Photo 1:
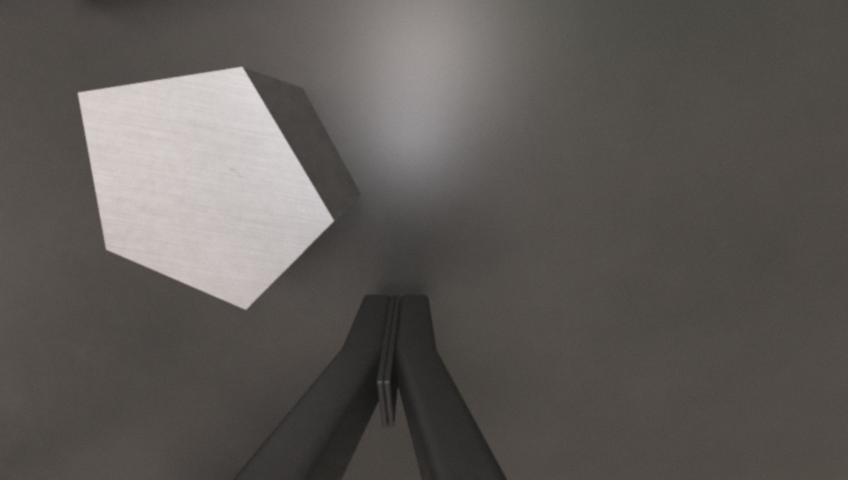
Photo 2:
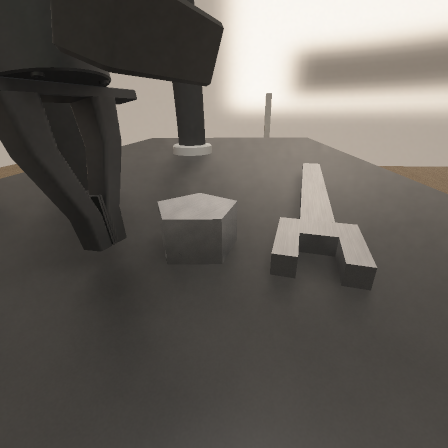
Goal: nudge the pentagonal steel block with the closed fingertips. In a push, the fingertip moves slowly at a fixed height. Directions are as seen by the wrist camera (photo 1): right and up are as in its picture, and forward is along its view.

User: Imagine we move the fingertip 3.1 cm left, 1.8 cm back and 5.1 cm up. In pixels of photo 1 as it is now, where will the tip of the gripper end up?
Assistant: (276, 142)

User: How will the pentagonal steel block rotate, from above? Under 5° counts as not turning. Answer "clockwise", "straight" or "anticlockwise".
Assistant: anticlockwise

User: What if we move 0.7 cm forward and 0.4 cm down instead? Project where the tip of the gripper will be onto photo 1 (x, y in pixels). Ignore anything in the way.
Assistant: (398, 322)
